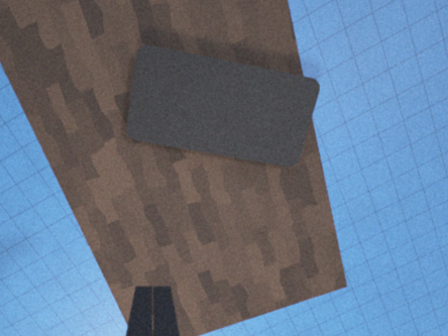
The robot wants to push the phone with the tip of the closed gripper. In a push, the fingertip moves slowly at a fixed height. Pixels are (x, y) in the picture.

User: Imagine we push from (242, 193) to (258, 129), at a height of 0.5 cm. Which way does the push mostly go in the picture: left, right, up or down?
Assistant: up

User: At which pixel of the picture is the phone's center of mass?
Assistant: (221, 110)

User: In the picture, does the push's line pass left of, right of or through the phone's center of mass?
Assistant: Right of it

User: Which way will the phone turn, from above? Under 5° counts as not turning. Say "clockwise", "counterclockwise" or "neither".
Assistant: counterclockwise
